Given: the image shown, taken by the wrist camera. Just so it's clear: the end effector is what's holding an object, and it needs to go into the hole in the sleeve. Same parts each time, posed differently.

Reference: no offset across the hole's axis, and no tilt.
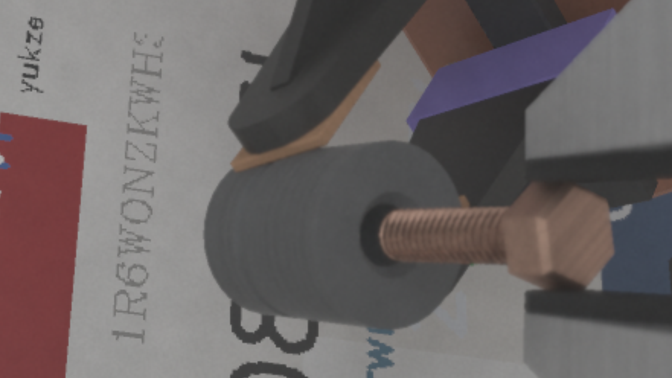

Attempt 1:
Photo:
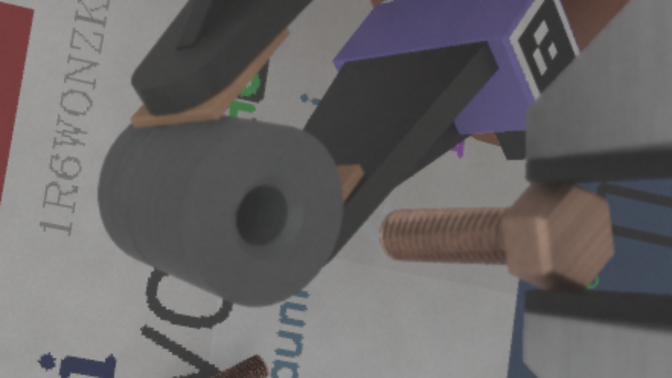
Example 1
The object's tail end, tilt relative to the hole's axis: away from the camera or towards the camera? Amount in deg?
Towards, 3°
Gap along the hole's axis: 8.8 mm

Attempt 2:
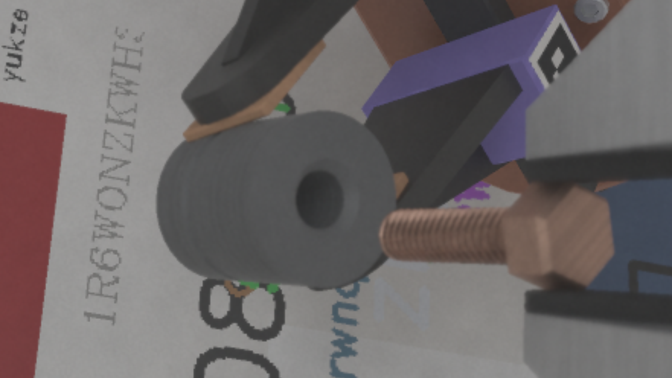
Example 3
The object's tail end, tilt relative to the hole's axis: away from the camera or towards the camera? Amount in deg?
0°
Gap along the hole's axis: 10.3 mm

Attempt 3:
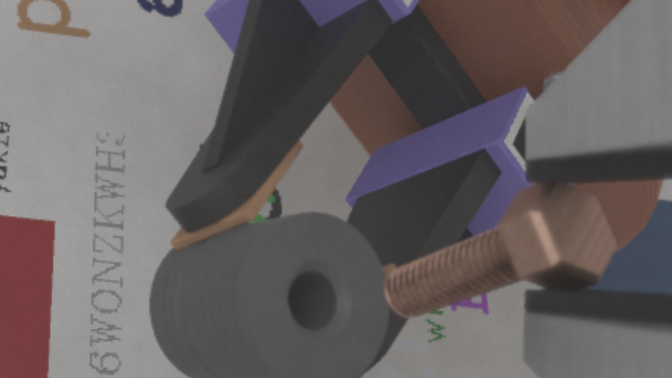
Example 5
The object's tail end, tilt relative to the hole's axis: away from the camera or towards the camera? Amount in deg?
Away, 1°
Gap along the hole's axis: 11.4 mm

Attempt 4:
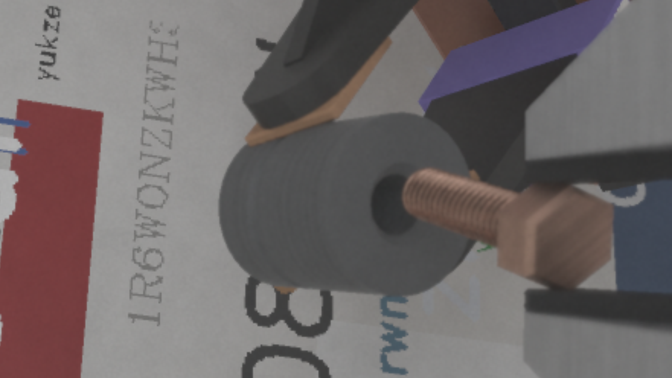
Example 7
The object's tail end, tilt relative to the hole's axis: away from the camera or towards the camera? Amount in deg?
Towards, 9°
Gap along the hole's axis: 3.7 mm

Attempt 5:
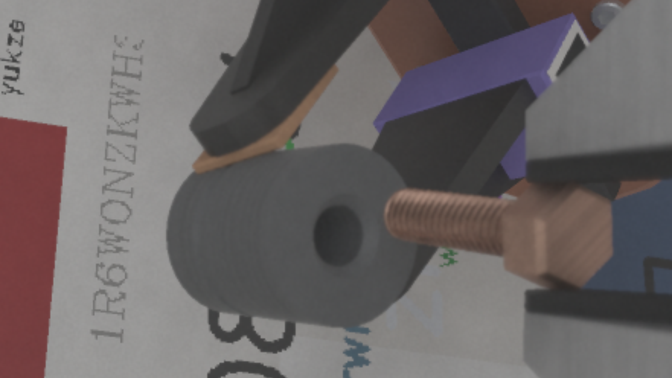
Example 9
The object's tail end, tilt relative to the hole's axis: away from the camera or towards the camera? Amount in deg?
Towards, 2°
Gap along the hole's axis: 5.3 mm

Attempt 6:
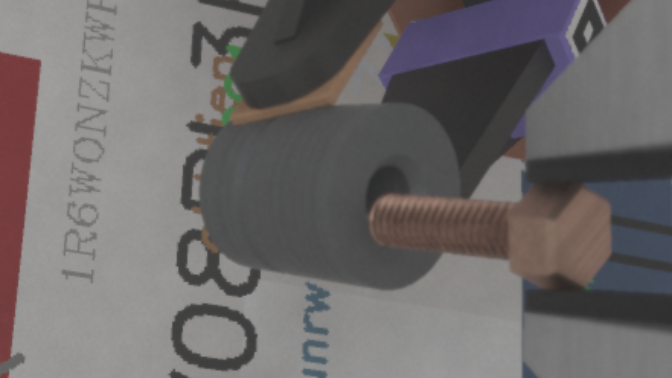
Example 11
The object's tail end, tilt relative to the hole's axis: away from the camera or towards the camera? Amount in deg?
0°
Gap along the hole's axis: 1.7 mm

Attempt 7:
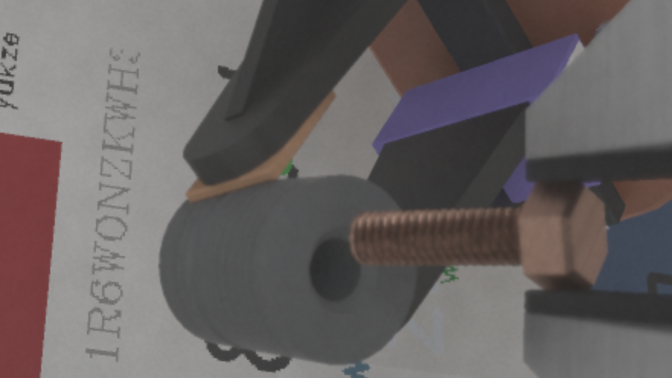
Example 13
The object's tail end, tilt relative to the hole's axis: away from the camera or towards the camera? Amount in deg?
Away, 18°
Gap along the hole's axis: 3.4 mm
